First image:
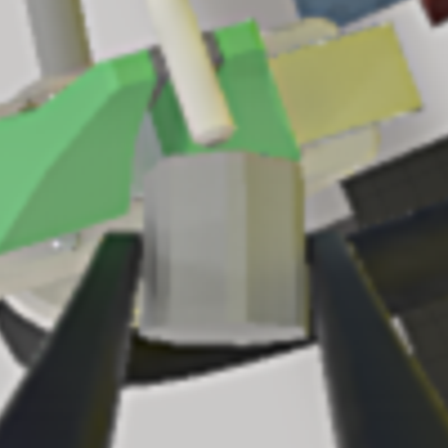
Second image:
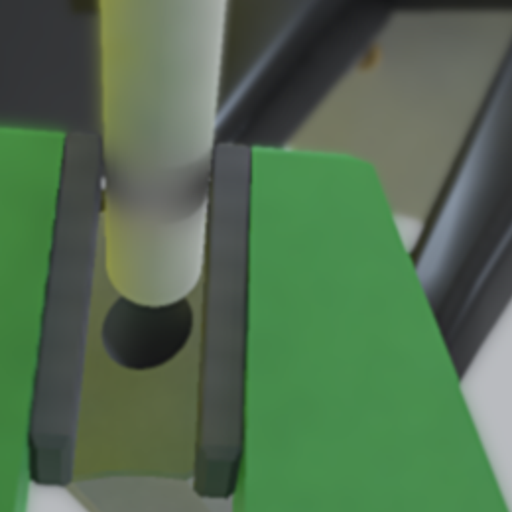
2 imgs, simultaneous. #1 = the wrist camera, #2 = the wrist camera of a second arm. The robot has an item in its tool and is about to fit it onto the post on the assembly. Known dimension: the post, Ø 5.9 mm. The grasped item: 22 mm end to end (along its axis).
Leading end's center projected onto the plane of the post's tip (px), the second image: (147, 300)
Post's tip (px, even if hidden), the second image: (153, 271)
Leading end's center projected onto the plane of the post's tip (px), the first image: (216, 146)
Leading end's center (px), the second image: (147, 326)
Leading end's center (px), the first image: (225, 172)
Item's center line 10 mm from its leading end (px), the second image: (191, 390)
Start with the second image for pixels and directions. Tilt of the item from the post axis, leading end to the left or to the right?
Left
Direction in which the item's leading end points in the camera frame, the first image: [0.00, -0.94, 0.34]
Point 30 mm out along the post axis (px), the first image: (292, 356)
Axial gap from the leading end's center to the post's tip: 3.9 mm
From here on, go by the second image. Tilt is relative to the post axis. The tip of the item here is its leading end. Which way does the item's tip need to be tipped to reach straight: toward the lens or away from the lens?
Toward the lens, by 3°.
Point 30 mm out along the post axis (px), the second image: (148, 439)
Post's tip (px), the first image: (216, 142)
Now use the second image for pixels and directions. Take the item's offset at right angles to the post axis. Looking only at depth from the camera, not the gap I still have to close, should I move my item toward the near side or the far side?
Toward the far side.
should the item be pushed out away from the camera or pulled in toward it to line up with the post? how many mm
pushed out away from the camera, 2.0 mm
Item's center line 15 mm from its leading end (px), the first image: (225, 282)
